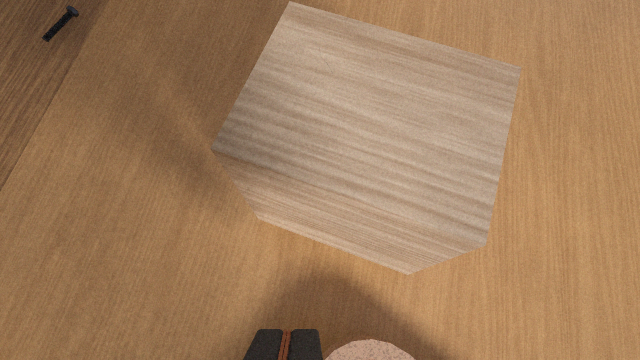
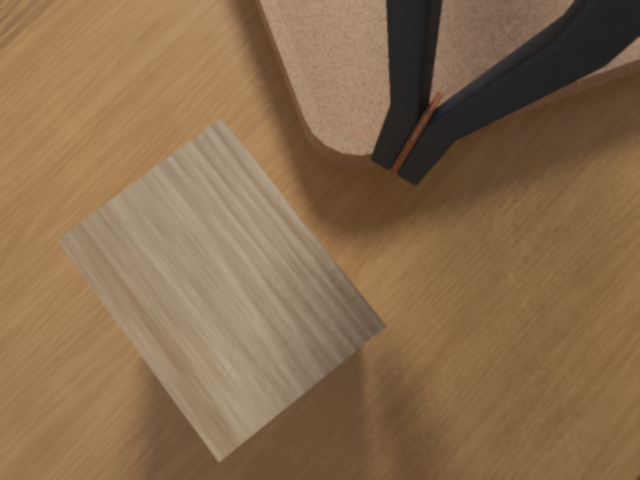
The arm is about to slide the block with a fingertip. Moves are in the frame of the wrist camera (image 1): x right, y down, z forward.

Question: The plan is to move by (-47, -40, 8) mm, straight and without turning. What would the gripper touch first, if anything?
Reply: Nothing
